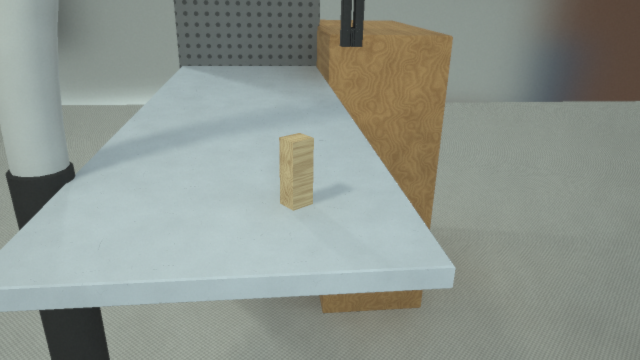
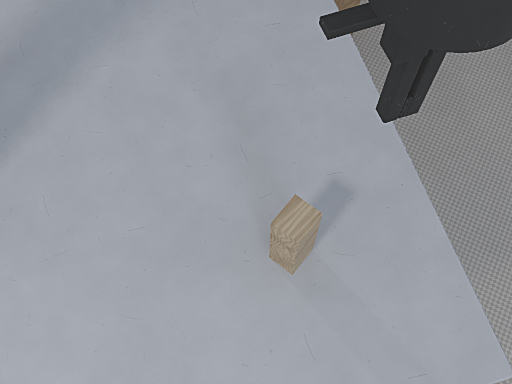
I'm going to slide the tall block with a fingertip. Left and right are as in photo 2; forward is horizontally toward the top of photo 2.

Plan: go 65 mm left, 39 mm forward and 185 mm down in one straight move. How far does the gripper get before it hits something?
All the way
